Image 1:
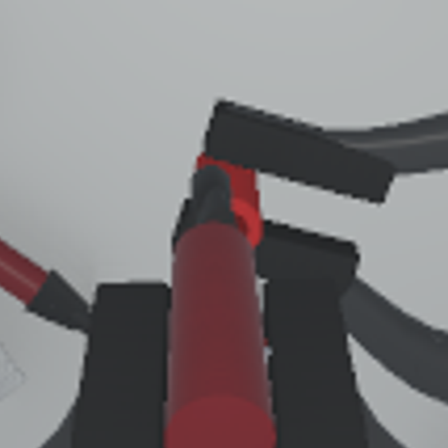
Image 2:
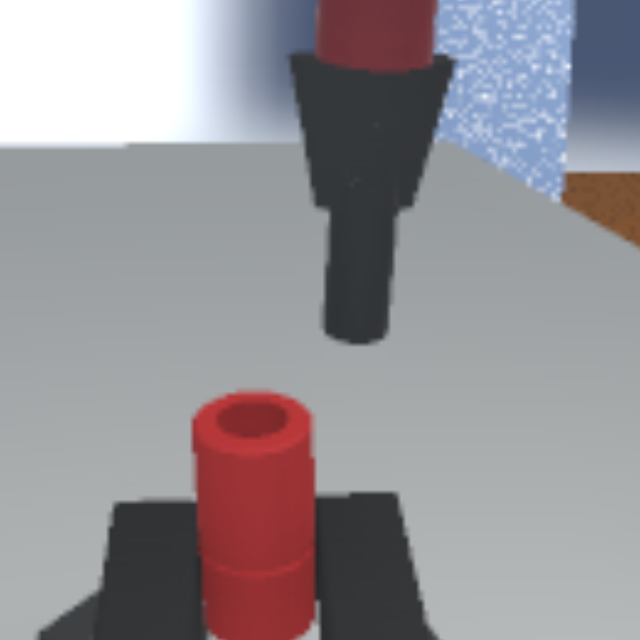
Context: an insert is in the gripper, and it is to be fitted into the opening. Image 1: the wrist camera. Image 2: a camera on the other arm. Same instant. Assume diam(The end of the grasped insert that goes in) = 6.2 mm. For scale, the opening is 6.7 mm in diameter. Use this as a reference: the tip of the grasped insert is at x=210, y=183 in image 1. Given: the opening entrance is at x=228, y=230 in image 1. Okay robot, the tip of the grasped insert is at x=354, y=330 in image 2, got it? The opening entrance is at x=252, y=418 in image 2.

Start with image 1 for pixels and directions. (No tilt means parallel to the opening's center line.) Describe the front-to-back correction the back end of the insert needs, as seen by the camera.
Leaning away from the camera
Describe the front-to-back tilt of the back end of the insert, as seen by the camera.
Leaning toward the camera
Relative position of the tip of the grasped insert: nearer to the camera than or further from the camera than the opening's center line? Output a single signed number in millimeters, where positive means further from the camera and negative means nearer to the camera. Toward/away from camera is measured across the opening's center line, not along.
-11.3
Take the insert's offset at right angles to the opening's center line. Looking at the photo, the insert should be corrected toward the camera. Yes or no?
No
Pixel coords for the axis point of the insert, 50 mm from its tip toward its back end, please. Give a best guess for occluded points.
x=217, y=356
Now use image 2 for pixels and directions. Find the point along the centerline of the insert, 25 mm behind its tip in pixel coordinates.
x=373, y=70
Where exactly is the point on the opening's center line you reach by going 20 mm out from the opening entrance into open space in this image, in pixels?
x=244, y=214
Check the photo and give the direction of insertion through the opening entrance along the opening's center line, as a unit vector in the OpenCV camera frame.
[0.03, 0.95, 0.31]
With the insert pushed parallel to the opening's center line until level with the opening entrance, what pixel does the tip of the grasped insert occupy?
x=354, y=382
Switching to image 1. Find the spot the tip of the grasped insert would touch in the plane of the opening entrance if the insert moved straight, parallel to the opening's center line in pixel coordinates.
x=210, y=167
